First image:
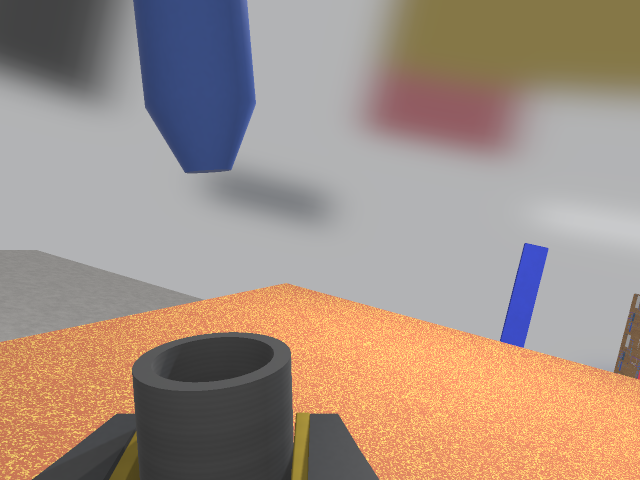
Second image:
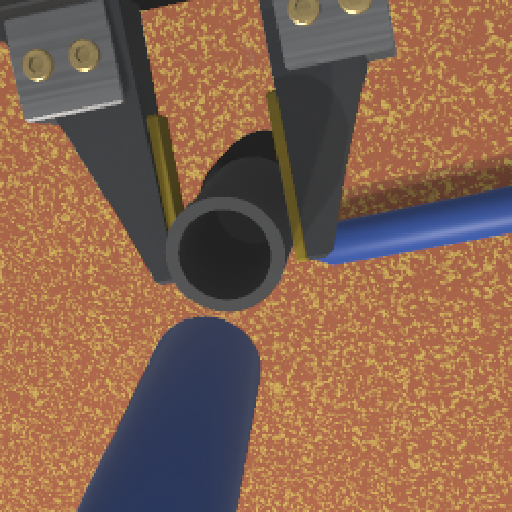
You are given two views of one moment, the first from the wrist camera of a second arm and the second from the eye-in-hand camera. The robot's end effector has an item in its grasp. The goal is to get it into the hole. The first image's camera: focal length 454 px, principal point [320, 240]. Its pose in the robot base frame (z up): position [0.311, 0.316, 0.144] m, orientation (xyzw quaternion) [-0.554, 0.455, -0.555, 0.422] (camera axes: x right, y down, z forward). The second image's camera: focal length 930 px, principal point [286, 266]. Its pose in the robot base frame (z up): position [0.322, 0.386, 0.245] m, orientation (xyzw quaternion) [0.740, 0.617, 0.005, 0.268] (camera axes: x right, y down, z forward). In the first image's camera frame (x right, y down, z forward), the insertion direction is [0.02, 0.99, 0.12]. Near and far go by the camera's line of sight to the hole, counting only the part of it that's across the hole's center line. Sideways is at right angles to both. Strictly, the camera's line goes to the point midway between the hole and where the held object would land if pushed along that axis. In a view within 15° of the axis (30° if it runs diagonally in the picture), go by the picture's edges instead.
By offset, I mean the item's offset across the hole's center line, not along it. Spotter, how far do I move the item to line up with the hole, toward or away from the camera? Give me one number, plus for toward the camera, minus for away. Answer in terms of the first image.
+6.0 mm
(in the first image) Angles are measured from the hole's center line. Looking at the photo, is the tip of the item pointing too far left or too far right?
It's pointing too far right.
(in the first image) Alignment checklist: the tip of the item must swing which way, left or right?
left
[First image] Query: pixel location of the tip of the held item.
[208, 171]
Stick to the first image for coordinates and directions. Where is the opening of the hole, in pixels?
[214, 356]
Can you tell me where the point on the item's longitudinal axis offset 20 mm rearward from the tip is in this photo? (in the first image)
[192, 6]
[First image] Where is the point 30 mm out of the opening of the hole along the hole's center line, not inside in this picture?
[201, 99]
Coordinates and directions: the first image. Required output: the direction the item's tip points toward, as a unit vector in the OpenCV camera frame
[0.07, 0.99, 0.11]
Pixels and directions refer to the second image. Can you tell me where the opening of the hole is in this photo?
[224, 255]
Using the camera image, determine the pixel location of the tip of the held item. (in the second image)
[214, 343]
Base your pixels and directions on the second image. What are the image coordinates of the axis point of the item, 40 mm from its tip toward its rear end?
[160, 508]
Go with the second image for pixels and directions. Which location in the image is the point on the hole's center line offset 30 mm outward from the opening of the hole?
[184, 323]
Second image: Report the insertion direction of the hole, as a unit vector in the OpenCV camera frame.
[0.10, -0.29, 0.95]
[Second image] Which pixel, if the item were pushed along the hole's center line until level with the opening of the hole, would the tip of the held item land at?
[239, 290]
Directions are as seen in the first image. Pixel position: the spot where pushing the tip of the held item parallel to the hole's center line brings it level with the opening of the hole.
[216, 340]
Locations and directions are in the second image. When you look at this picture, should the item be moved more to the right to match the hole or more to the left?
left
